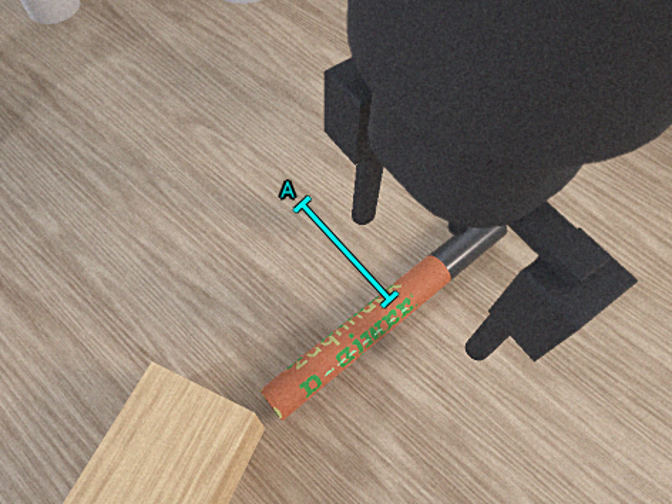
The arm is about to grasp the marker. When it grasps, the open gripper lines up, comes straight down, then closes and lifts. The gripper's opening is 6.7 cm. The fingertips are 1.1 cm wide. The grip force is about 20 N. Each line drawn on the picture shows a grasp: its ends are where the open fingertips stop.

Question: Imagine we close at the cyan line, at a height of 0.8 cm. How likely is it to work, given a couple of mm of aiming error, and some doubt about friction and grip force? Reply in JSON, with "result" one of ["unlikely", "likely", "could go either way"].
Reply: {"result": "unlikely"}
